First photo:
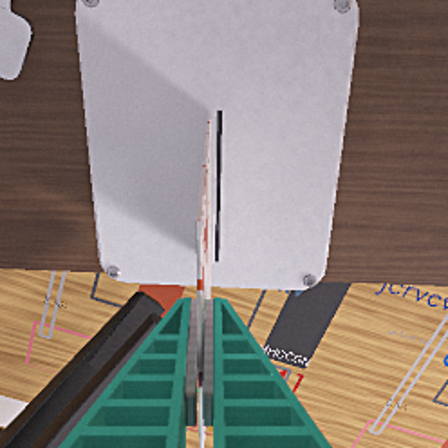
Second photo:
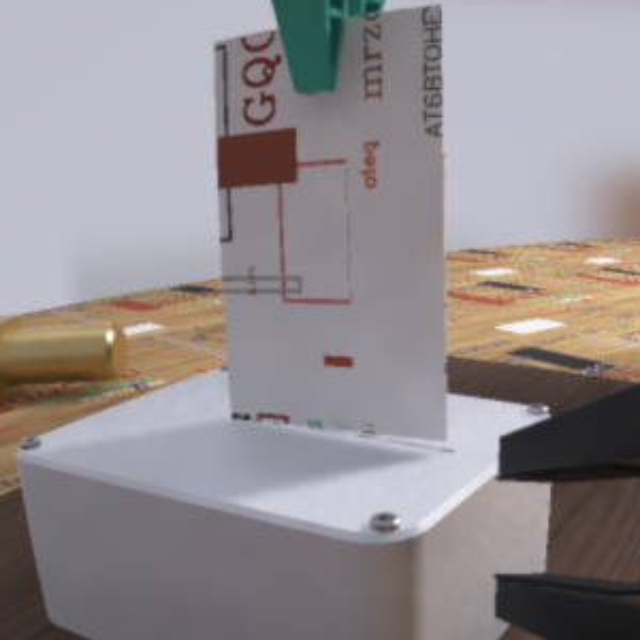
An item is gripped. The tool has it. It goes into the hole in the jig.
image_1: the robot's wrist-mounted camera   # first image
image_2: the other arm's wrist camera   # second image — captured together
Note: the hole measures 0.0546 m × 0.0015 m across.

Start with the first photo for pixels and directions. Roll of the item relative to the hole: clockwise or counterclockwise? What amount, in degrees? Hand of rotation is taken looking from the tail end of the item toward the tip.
Counterclockwise, 1°
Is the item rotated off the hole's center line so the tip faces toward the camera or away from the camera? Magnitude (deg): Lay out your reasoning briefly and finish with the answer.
Tip at [210, 193]
50 mm back along its center line: [205, 263]
If it were straight, that would be at [197, 270]
The difference has a component of 8.3 px toward the camera
At about 3.44 px/mm, that's 8.3 / 3.44 = 2.4 mm
Its tail end leans asin(2.4 / 50) = 3° that way, so its tip points away from the camera
Final answer: Away, 3°
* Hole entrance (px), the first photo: [218, 192]
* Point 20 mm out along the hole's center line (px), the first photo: [214, 217]
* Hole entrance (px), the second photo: [338, 431]
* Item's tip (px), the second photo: [331, 428]
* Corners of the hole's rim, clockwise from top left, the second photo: [241, 416], [245, 414], [450, 449], [447, 451]
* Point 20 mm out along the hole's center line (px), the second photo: [336, 341]
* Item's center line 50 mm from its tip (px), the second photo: [322, 192]
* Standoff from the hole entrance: 1.3 mm
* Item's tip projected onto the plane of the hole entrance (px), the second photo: [331, 434]
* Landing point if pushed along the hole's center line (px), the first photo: [210, 191]
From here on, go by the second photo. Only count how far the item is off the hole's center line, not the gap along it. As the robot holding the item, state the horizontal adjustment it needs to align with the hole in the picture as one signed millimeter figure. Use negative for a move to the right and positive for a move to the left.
-1.5 mm
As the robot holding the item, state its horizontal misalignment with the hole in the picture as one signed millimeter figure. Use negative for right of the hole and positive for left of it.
+1.5 mm
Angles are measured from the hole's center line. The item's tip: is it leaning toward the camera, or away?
toward
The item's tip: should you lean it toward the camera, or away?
away
